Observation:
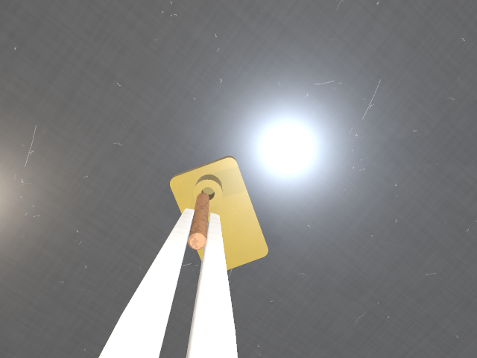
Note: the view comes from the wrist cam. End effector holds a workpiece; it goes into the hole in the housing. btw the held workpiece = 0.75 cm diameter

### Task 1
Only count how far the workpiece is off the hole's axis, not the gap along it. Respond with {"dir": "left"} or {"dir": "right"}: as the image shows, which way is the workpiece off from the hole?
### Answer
{"dir": "left"}
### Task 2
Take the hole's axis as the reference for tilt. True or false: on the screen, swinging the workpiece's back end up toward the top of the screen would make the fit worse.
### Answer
False
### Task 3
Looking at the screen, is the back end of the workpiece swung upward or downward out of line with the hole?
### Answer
downward
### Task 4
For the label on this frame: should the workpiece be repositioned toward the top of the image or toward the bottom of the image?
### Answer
Bottom
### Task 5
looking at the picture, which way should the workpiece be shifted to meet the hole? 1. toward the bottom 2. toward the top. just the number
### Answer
1
